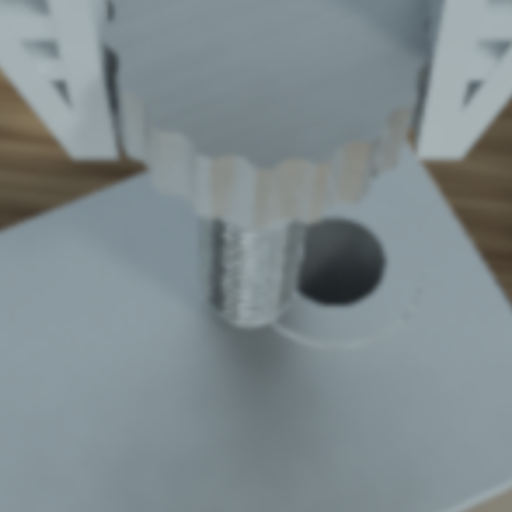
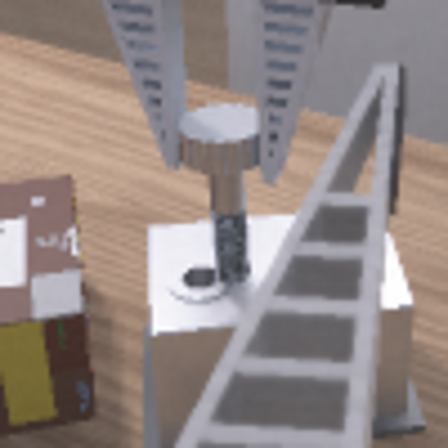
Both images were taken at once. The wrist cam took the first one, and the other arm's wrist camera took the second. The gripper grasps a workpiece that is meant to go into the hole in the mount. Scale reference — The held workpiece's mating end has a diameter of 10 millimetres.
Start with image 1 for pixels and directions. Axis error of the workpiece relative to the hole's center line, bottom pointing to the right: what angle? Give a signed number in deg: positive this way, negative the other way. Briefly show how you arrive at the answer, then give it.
Bottom at (248,282)
30 mm back along its center line: (259,143)
If it were straight, that would be at (238,119)
The difference has a component of 21.8 px to the right
At about 11.94 px/mm, that's 21.8 / 11.94 = 1.8 mm
Its upper end leans asin(1.8 / 30) = 3° that way, so its bottom points to the left
Answer: -3
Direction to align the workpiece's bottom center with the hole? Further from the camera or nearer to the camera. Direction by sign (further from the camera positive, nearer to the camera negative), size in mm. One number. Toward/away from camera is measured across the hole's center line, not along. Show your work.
Image 1: bottom at (248,282), hole at (335,261)
Image 2: bottom at (233,275), hole at (200,277)
Let g be the gap along the axis, d the offset away from image 1's camera, and s the offset to the right in image 1
s ≈ -8.9 mm
In image 1 it looks -2.6 mm out along the axis: 0.47 g + 0.88 d + 0.05 s = -2.6
In image 2 it looks -0.4 mm out along the axis: 0.77 g - 0.58 d + 0.27 s = -0.4
Solving: g = 0.5 mm, d = -2.7 mm
Answer: 2.7
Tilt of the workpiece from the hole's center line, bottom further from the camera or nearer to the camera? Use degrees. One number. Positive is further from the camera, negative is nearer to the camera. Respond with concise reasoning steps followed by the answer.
Bottom at (248,282)
30 mm back along its center line: (259,143)
If it were straight, that would be at (238,119)
The difference has a component of 23.7 px nearer to the camera
At about 10.03 px/mm, that's 23.7 / 10.03 = 2.4 mm
Its upper end leans asin(2.4 / 30) = 5° that way, so its bottom points further from the camera
Answer: 5
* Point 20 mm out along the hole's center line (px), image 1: (339,158)
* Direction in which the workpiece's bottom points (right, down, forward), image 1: [-0.04, 0.43, 0.90]
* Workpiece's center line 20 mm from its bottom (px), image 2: (229,215)
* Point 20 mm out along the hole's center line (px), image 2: (197,221)
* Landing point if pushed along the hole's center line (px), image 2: (233,277)
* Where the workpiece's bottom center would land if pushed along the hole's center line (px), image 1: (248,285)
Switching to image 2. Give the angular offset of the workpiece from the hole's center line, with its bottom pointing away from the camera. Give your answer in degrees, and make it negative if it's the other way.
-6
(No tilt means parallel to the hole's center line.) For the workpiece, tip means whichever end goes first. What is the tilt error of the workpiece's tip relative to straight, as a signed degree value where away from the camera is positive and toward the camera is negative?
-6°
